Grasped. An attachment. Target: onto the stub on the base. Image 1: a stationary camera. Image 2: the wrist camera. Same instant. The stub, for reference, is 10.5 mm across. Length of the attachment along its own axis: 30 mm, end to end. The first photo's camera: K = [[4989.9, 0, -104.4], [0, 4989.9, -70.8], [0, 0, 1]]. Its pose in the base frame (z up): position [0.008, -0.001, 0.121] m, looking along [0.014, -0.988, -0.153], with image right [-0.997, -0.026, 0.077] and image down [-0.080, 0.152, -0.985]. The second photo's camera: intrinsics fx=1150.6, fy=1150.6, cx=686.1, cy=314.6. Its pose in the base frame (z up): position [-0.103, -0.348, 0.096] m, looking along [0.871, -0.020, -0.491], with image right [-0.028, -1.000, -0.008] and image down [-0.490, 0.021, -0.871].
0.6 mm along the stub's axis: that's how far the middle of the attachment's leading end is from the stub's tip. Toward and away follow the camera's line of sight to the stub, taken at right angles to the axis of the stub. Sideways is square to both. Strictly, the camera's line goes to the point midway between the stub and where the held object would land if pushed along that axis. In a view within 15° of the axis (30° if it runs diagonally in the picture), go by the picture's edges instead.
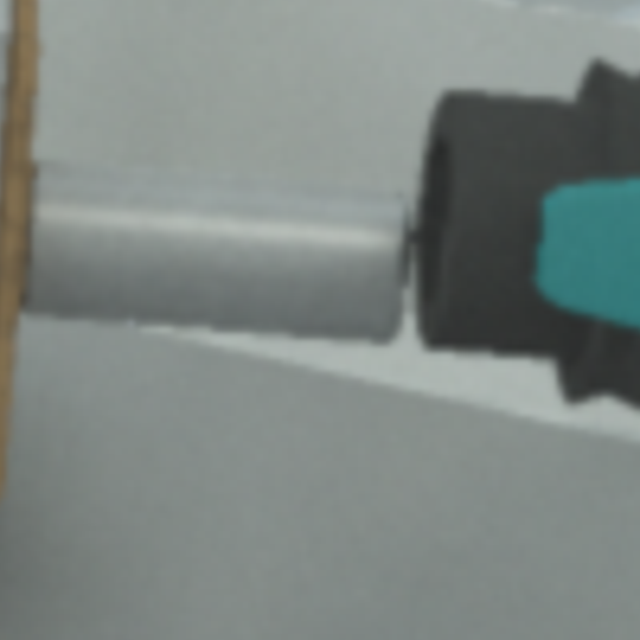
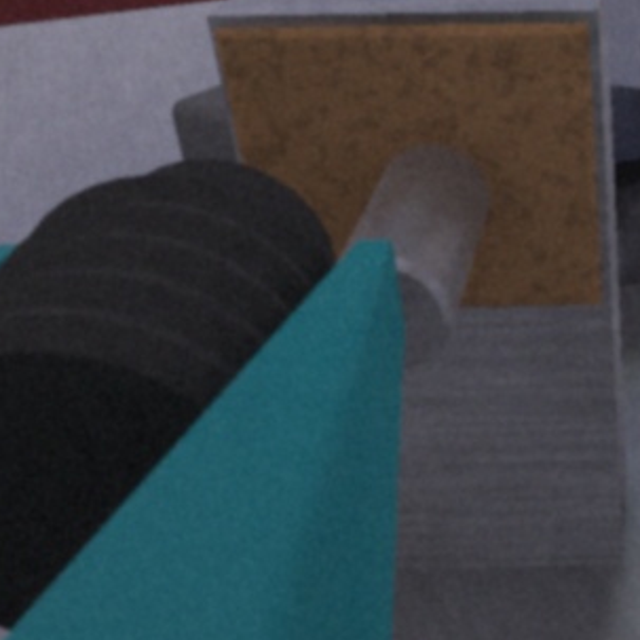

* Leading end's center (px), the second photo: [224, 259]
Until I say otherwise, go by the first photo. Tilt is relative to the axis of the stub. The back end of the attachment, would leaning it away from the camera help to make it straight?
No
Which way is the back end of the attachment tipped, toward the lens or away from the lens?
Away from the lens
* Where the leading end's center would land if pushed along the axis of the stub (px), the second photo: [227, 256]
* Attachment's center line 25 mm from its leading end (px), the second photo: [109, 458]
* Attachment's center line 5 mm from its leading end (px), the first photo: [511, 225]
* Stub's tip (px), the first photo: [403, 267]
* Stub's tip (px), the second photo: [385, 318]
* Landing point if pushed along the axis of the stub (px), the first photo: [424, 218]
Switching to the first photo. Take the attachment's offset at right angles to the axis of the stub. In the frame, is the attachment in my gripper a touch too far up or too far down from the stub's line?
up
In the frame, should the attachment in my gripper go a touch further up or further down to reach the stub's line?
down
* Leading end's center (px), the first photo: [433, 219]
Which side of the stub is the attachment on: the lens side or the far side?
the lens side
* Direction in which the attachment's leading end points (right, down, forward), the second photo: [-0.08, -0.50, 0.86]
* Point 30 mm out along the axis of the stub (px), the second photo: [280, 577]
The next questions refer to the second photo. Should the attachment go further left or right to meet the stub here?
right
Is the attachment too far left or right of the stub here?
left
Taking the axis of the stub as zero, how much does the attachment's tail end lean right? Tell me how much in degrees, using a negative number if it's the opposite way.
3
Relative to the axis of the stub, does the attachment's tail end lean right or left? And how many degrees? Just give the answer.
Right, 3°
